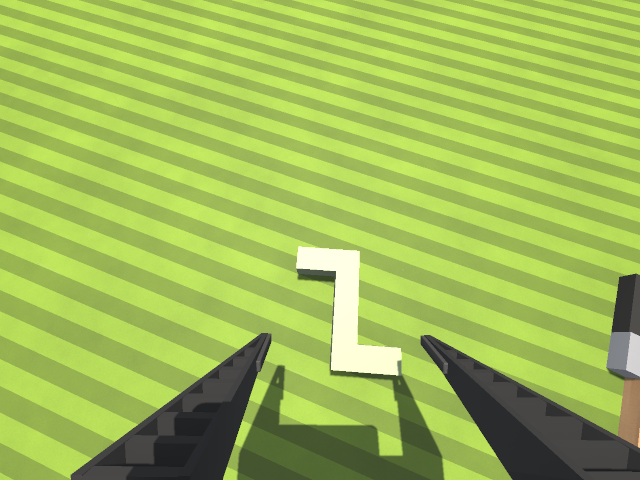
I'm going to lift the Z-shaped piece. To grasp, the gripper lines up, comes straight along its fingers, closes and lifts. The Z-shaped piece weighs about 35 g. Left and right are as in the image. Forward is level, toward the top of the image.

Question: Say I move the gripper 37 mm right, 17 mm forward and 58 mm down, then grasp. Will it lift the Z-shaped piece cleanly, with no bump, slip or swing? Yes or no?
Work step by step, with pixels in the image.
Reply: Open fingertips: (339, 310) and (441, 312)
Their height above the table: 10 mm
Way in: a finger hits the Z-shaped piece at (335, 318).
Answer: No

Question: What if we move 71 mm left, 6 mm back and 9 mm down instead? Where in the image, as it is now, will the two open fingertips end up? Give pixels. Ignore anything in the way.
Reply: (130, 350) and (272, 351)

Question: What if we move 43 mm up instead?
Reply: (250, 337) and (467, 340)
